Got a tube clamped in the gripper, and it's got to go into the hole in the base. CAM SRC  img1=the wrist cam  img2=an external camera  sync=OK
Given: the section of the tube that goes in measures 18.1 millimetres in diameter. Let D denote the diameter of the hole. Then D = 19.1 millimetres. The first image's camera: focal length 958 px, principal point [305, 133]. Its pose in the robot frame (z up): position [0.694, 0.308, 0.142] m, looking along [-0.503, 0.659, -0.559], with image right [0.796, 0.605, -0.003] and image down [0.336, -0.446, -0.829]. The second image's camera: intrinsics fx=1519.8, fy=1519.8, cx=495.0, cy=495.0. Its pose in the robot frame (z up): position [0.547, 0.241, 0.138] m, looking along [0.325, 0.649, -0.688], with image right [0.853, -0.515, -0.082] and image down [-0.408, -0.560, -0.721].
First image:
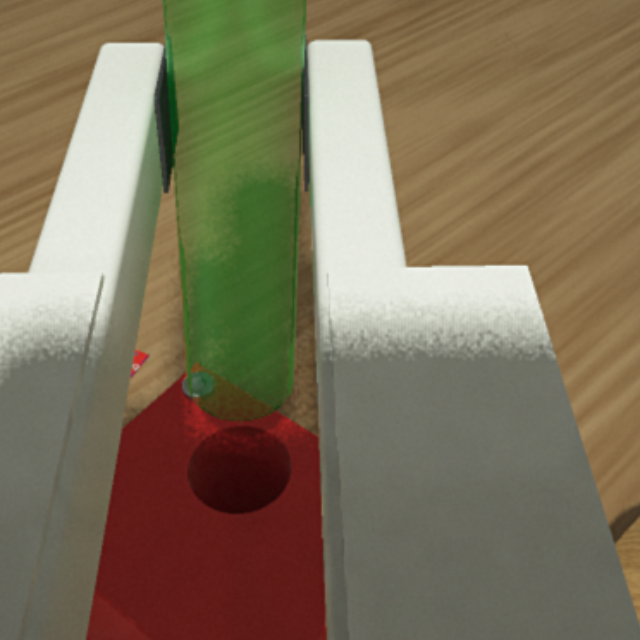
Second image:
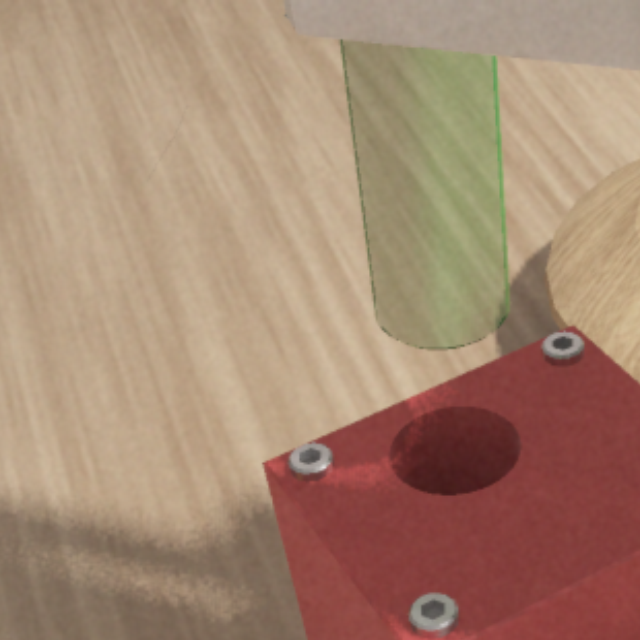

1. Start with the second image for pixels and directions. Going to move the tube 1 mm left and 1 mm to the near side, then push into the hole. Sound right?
Yes. It's already straight, so go ahead.
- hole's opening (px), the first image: [239, 468]
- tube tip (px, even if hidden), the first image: [240, 381]
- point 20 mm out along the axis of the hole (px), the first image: [234, 393]
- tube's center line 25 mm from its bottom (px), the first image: [239, 272]
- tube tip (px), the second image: [443, 313]
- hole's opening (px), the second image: [455, 449]
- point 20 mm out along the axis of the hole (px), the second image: [440, 339]
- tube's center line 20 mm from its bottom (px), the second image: [431, 181]
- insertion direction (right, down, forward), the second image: [0.08, 0.72, 0.69]
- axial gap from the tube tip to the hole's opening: 24 mm
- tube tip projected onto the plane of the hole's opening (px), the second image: [460, 444]
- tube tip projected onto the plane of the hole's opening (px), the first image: [246, 469]
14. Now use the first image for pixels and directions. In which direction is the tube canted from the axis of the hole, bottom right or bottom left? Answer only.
left
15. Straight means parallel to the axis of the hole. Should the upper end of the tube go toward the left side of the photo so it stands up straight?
Yes
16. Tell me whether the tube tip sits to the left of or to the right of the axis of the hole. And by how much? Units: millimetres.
1 mm right
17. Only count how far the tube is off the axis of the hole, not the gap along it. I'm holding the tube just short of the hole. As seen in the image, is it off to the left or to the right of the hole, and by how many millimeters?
To the right, 1 mm
